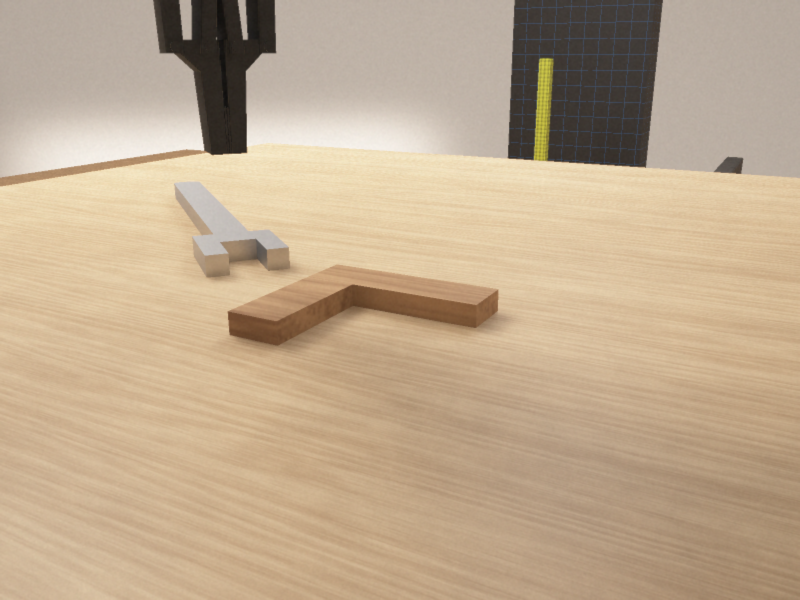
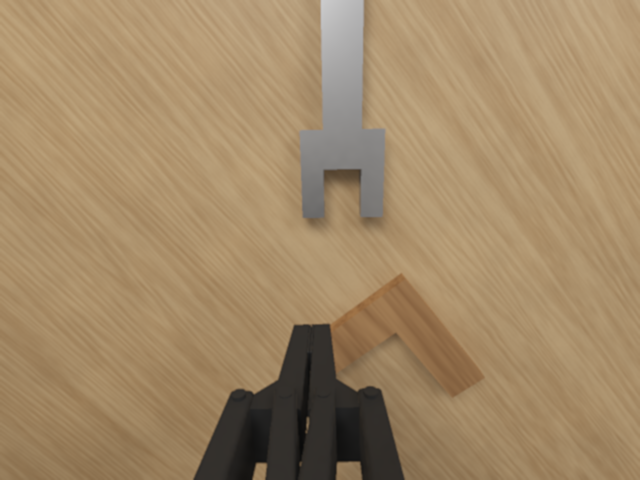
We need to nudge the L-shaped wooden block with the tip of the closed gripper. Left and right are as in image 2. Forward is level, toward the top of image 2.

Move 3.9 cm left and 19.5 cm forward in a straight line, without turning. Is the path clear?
Yes
